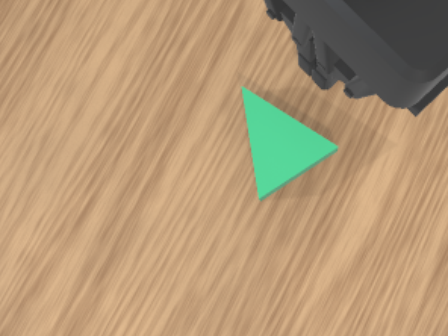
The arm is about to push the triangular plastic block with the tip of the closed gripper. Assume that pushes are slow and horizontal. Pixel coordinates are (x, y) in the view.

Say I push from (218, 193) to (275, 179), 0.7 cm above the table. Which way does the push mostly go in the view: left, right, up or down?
right

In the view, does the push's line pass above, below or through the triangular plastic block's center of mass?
Below it

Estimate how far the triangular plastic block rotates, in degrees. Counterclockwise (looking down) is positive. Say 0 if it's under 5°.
31
